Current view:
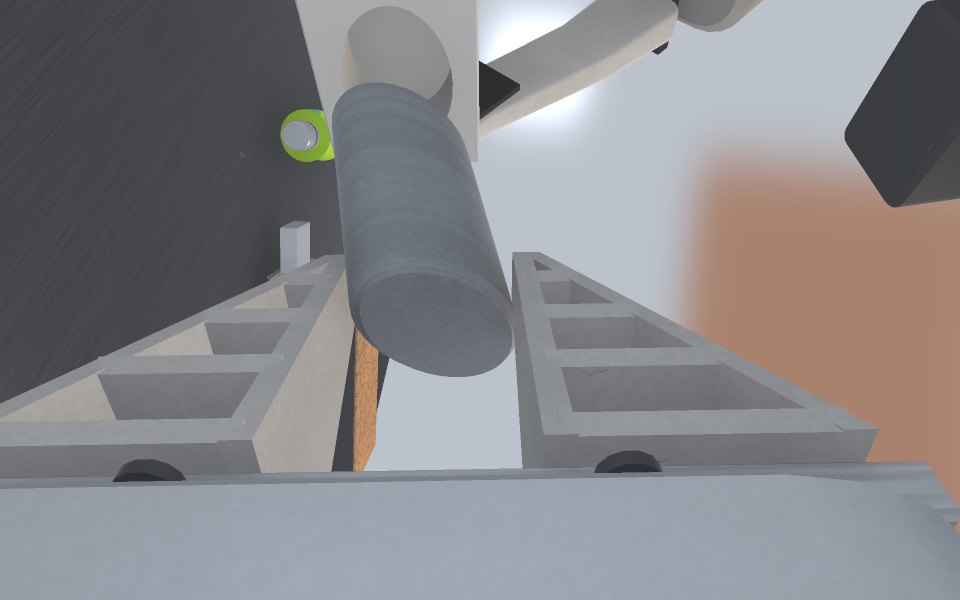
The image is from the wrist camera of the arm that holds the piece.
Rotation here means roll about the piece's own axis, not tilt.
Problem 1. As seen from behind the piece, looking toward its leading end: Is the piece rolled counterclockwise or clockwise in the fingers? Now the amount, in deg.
counterclockwise, 30°
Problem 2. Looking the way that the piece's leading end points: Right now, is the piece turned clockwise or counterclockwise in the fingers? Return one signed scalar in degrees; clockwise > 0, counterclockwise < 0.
-30
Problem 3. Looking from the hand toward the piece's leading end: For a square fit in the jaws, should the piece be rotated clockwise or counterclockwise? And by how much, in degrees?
clockwise, 30°
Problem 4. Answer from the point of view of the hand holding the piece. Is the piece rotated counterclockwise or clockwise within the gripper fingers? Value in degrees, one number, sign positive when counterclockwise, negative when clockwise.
30
